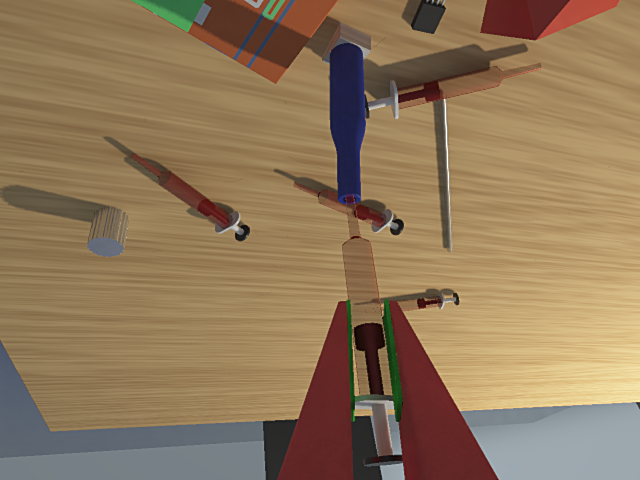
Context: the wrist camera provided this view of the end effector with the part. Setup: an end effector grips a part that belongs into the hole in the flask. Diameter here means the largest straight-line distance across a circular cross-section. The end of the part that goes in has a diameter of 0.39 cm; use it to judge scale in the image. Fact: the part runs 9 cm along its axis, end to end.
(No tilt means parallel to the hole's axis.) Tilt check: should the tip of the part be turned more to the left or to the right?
right
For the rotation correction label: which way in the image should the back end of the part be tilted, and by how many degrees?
Left, 5°
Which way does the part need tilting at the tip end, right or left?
Right
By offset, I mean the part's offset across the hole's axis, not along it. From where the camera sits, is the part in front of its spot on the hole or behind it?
in front
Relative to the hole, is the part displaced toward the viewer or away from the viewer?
Toward the viewer
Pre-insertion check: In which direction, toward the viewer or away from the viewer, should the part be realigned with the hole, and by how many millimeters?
Away from the viewer, 9 mm
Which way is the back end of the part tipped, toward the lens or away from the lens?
Toward the lens
